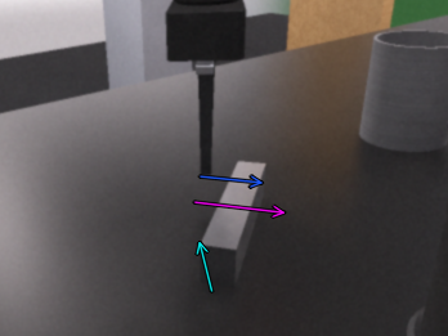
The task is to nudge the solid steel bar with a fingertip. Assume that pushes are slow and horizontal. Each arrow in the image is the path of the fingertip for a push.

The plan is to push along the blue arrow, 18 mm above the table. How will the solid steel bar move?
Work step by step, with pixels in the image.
The push goes from (200, 176) to (261, 182).
In the image, it goes mostly right.
The center of mass is at (236, 216).
The push's line passes above the center of mass.
Pushing right, above the center of mass, turns it clockwise.
Answer: It slides, and turns clockwise by about 20° (seen from above).
